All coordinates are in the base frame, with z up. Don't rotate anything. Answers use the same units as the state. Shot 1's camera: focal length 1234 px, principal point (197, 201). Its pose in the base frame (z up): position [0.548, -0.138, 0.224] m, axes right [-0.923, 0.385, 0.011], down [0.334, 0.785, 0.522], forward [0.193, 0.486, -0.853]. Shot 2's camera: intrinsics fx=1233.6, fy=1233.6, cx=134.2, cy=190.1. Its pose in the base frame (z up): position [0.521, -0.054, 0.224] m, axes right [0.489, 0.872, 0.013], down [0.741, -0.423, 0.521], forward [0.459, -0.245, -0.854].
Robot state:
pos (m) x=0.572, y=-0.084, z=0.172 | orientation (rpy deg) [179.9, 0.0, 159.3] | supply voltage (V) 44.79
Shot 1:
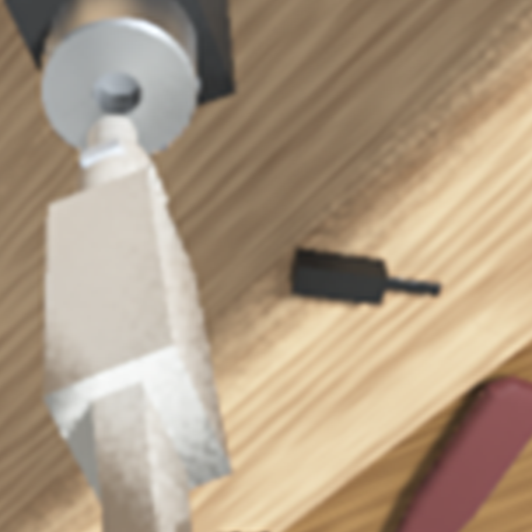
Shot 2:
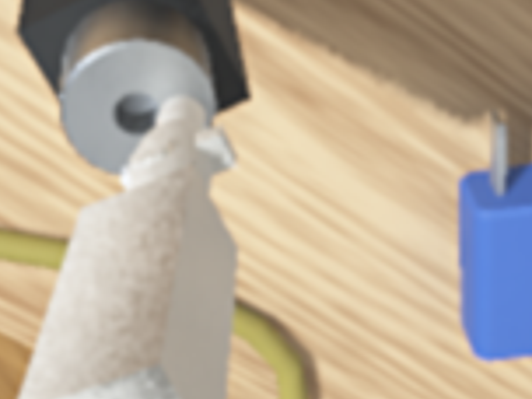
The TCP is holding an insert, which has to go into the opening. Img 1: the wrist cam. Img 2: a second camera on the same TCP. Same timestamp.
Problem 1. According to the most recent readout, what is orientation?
[179.9, 0.0, 159.3]
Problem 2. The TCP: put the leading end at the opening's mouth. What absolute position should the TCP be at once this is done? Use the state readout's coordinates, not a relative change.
x=0.569, y=-0.088, z=0.171
